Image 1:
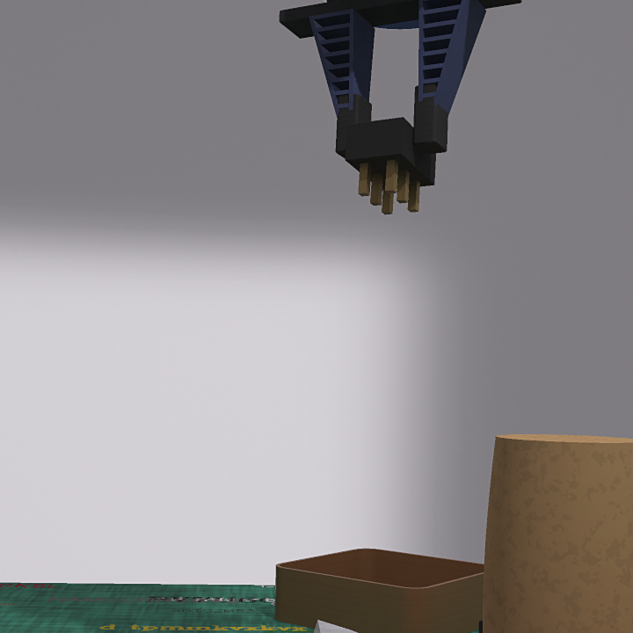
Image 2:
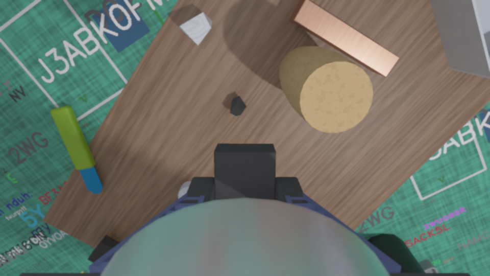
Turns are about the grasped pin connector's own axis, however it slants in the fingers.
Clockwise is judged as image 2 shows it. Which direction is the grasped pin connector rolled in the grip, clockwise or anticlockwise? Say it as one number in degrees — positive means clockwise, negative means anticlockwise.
0

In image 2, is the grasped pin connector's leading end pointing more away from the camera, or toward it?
away
